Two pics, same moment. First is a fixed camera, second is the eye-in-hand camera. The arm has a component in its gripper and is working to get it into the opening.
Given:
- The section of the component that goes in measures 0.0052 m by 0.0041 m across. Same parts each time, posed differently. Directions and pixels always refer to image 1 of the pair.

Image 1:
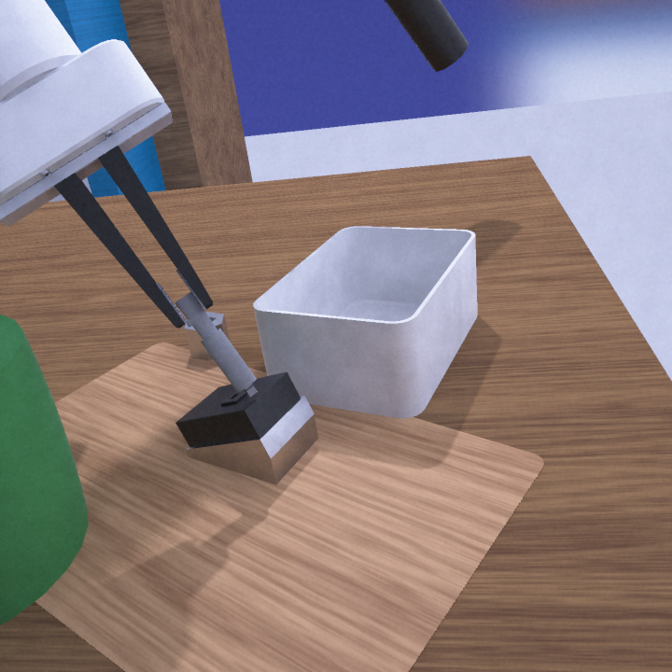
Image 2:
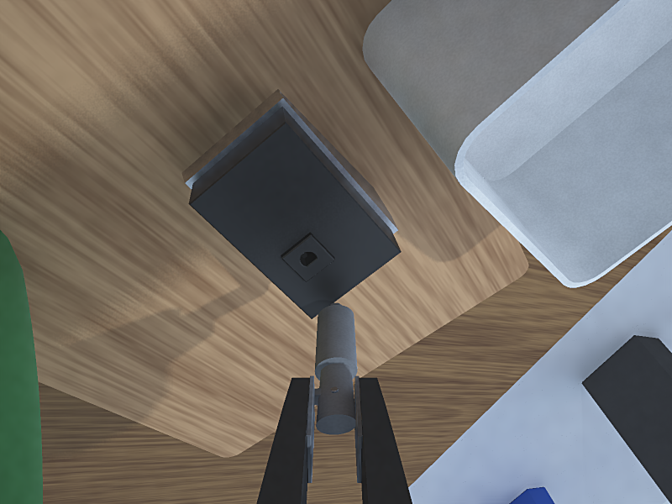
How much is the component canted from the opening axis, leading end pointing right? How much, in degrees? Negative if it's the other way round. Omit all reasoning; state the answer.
7

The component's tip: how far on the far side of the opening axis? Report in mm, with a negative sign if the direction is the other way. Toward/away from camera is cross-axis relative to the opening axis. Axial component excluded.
-19.2

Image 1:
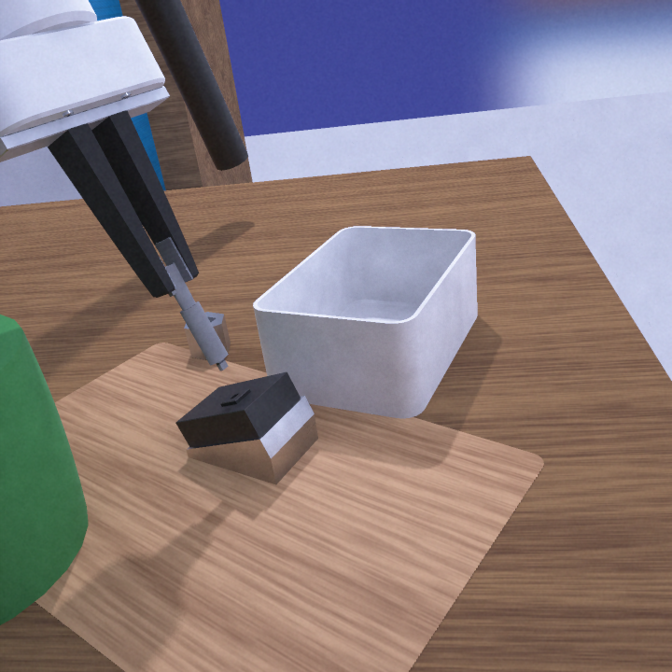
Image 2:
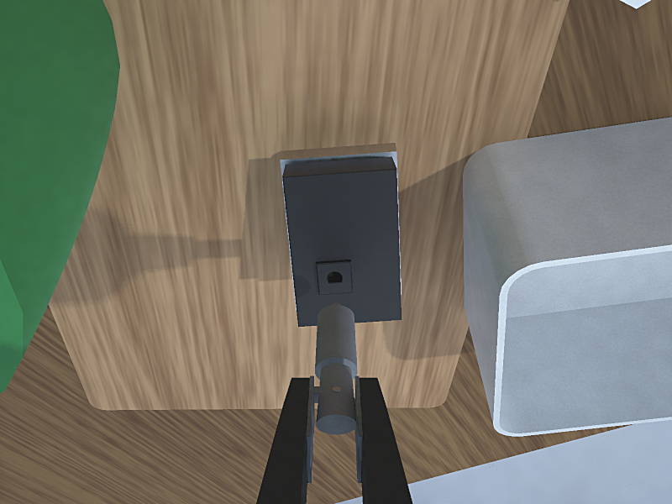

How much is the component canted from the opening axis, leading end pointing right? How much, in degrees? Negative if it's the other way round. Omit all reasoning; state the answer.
1

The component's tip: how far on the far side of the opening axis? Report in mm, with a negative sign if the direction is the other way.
-2.8

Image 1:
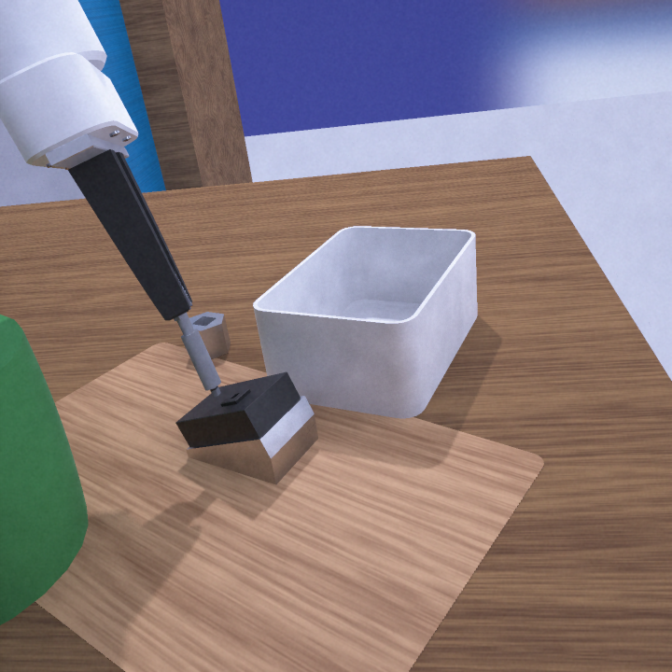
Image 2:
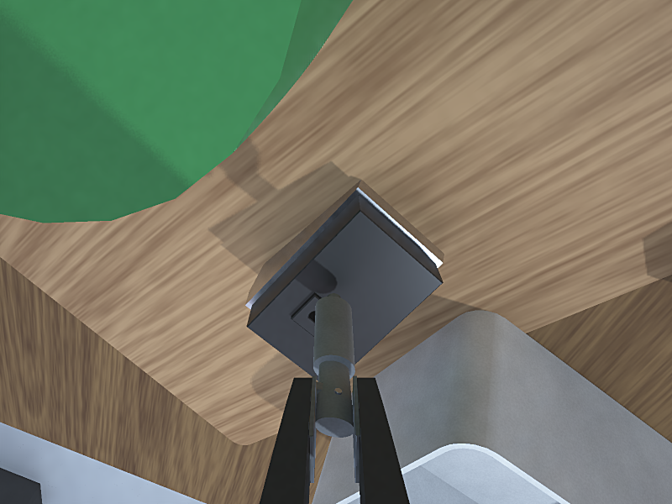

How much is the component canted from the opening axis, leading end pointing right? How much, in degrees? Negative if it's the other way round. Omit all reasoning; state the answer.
-4

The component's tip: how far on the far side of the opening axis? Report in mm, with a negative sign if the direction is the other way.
7.4

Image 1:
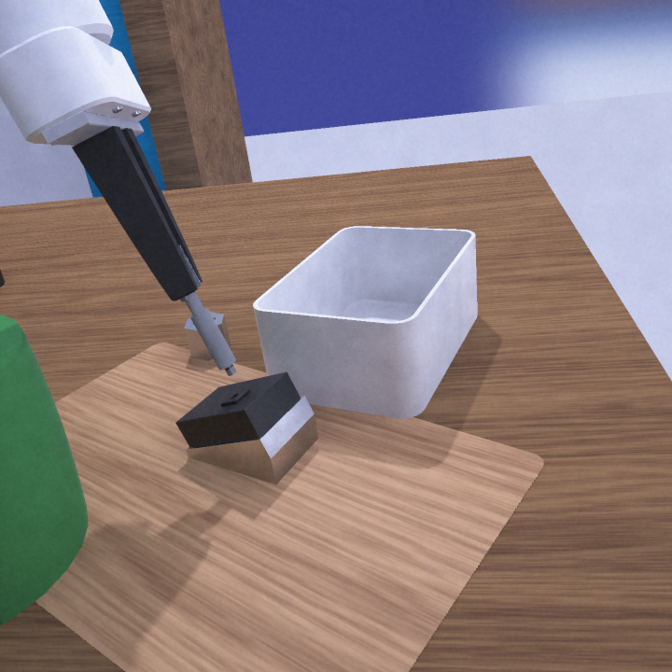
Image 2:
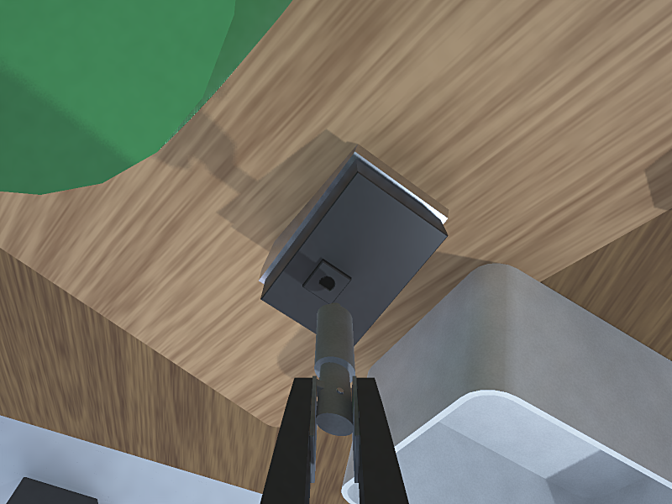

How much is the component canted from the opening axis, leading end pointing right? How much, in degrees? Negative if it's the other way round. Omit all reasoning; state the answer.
0

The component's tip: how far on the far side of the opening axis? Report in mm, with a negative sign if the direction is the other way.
1.6

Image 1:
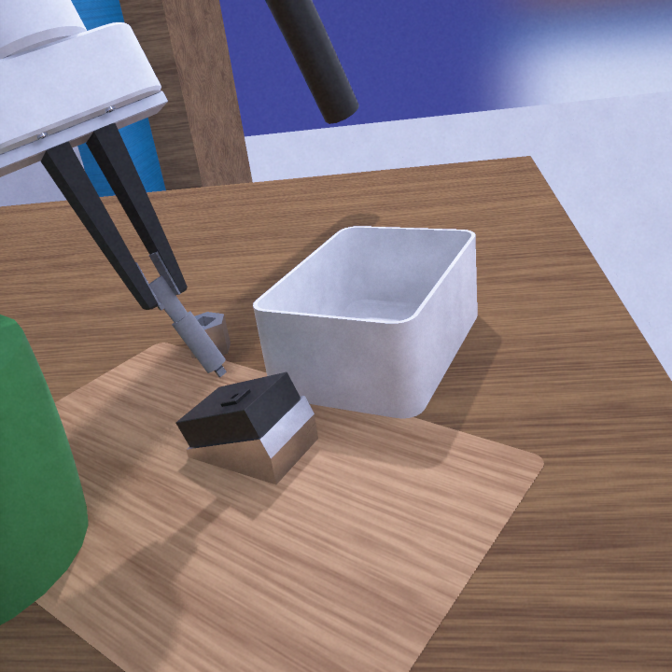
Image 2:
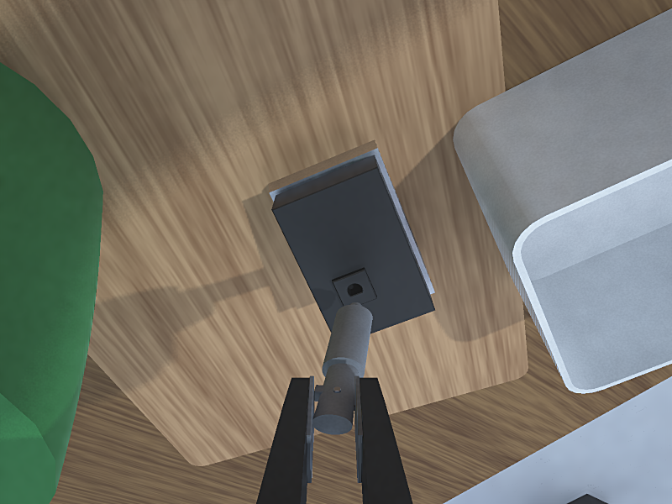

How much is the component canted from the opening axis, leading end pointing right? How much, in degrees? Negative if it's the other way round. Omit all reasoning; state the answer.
7

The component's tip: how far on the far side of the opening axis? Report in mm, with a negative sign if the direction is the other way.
-0.1
